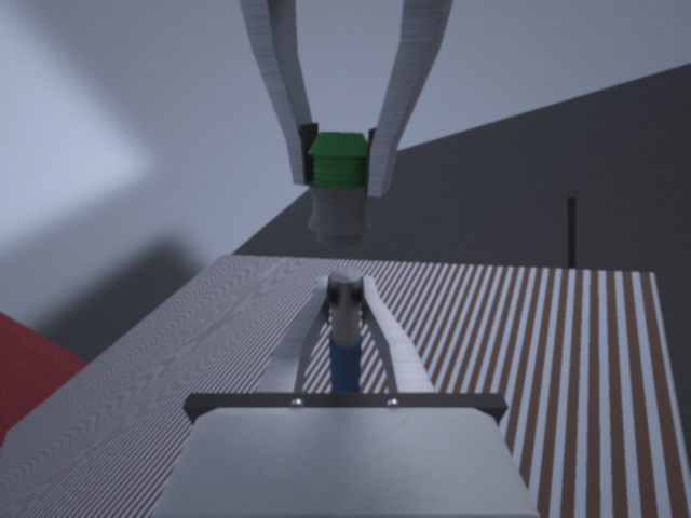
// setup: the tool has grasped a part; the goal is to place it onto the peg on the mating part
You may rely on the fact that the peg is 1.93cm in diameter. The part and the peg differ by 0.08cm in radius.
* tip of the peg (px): (345, 273)
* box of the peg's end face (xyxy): [329, 265, 361, 282]
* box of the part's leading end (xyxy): [317, 231, 362, 247]
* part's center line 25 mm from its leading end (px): (340, 194)
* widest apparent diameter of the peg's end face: 32 px
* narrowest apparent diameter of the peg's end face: 18 px
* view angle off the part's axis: 69 degrees
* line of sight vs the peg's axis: 57 degrees
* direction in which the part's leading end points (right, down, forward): [-0.03, 0.90, 0.43]
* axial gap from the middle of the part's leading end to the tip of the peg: 22.0 mm
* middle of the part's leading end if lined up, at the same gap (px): (345, 240)
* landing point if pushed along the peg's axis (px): (339, 271)
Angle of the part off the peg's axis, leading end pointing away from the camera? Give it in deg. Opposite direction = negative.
-5
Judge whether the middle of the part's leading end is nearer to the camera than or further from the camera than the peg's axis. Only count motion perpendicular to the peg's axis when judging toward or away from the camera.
further
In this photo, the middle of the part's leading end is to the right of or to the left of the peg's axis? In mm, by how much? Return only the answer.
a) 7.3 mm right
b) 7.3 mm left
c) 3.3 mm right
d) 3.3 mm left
d
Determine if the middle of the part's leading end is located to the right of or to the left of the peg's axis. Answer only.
left
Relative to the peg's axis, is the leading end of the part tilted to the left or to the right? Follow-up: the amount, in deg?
left, 2 degrees
